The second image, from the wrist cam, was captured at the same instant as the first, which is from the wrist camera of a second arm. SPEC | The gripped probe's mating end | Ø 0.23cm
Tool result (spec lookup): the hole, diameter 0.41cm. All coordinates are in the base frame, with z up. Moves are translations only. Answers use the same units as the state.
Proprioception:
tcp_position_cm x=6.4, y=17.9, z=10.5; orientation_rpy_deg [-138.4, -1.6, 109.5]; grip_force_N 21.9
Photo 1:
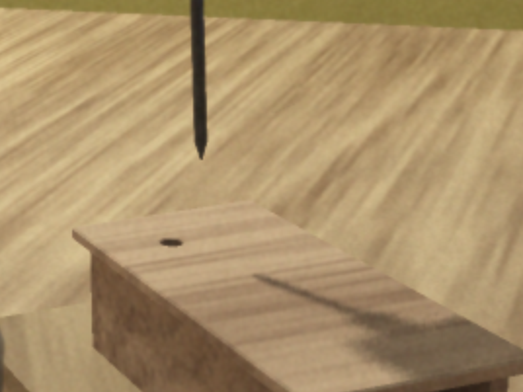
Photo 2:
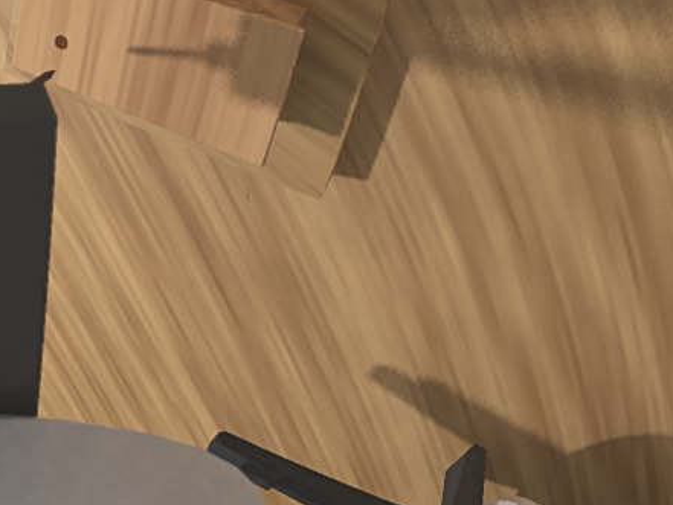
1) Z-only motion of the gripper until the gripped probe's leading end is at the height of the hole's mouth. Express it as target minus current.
x=0.0, y=0.0, z=-1.8
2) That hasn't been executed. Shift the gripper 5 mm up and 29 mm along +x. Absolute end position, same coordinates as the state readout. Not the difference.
x=9.3, y=17.9, z=11.0
